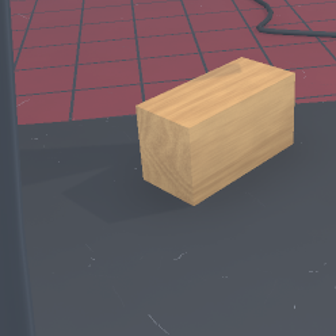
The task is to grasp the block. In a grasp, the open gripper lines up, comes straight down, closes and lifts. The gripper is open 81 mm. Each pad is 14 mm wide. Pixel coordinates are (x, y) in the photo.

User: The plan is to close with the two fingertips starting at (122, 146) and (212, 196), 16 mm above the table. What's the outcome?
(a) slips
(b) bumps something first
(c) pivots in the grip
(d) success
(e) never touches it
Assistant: d
